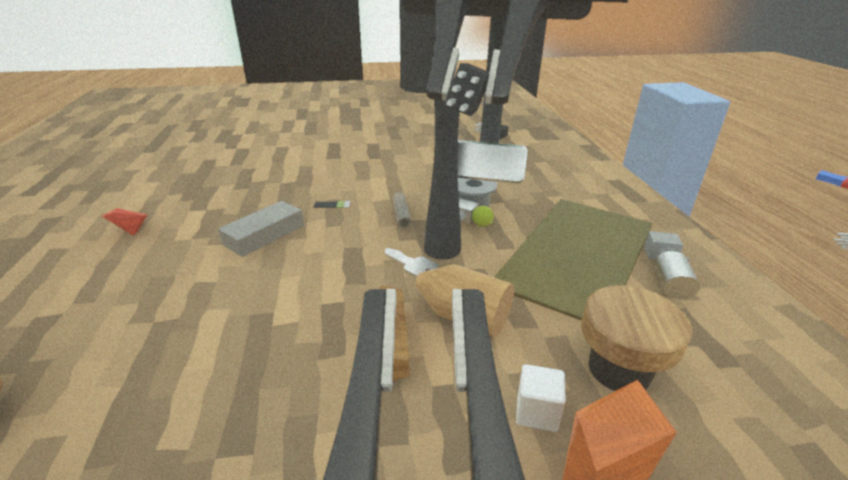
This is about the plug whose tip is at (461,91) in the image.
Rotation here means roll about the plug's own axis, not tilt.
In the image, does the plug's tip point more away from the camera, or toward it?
Toward
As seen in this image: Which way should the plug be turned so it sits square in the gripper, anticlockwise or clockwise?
Anticlockwise
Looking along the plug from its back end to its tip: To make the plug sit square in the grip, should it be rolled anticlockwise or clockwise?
Clockwise
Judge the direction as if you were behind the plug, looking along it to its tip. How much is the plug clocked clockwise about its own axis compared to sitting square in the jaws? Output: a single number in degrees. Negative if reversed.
-18
